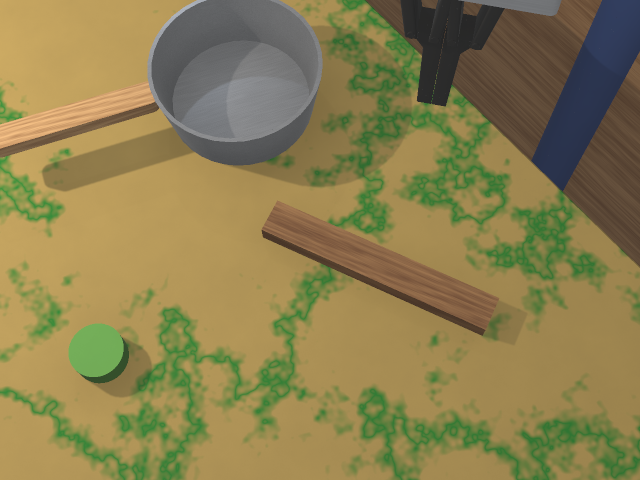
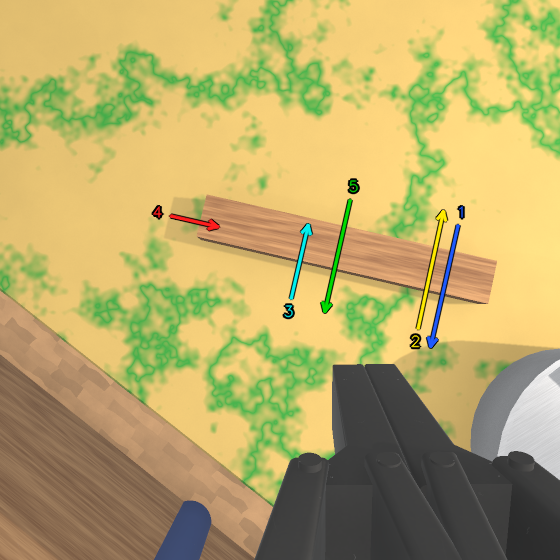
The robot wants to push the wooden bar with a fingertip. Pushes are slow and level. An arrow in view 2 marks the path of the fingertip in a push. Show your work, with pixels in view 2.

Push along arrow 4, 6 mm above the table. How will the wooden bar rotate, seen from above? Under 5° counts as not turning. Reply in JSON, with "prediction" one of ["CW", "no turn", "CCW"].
Center of mass: (344, 250)
Path: (171, 216) to (217, 226)
Looking along the push, its line passes 4 mm right of the center of mass.
That leaves almost no lever to turn it.
Answer: {"prediction": "no turn"}
